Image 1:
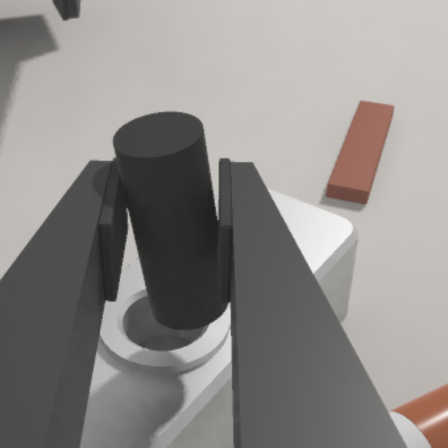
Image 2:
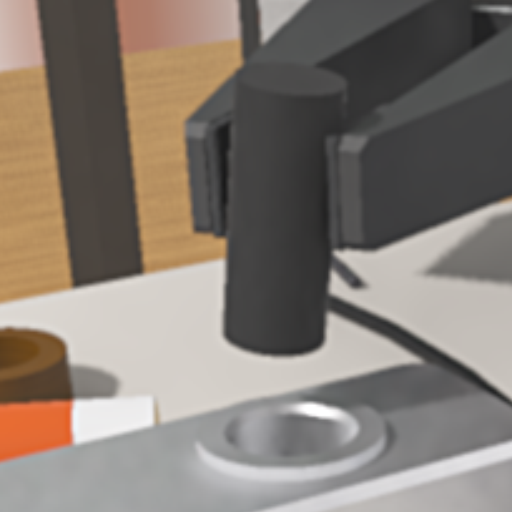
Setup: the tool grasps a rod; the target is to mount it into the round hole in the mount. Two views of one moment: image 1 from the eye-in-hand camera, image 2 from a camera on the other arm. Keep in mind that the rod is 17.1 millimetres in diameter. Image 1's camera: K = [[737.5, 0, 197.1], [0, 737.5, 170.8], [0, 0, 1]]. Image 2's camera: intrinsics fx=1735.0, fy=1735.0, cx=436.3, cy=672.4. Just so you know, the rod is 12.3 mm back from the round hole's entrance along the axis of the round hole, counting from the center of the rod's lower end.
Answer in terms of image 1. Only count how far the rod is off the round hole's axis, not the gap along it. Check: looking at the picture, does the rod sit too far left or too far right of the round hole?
Too far right
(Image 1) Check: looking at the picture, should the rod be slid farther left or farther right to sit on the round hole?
Farther left
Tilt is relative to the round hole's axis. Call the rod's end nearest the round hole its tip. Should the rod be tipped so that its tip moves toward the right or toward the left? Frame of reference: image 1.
Its tip should move toward the left.
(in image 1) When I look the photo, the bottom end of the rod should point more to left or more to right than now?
left
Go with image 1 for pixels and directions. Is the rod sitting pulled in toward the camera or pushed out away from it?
Pulled in toward the camera, 8.7 mm.
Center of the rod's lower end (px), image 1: (189, 301)
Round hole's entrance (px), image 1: (163, 316)
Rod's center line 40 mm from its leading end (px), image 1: (159, 141)
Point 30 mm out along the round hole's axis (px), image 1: (160, 211)
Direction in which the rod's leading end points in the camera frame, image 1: [0.14, 0.84, 0.52]
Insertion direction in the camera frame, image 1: [0.00, 0.85, 0.53]
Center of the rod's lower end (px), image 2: (273, 335)
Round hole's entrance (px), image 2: (291, 429)
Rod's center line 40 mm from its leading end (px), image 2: (290, 89)
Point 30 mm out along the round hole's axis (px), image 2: (279, 248)
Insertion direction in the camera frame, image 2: [0.01, 0.86, 0.52]
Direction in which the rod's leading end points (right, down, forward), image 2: [-0.11, 0.82, 0.55]
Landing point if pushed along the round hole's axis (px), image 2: (278, 405)
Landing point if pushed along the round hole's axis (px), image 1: (190, 343)
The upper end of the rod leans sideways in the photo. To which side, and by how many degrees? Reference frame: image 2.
Right, 7°
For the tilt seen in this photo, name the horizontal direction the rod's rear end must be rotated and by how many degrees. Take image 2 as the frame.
Left, 7°
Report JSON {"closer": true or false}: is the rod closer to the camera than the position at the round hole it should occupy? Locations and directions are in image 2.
{"closer": false}
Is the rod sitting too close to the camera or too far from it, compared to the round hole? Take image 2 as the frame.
Too far
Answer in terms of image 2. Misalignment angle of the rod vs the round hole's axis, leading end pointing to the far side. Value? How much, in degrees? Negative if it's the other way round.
4
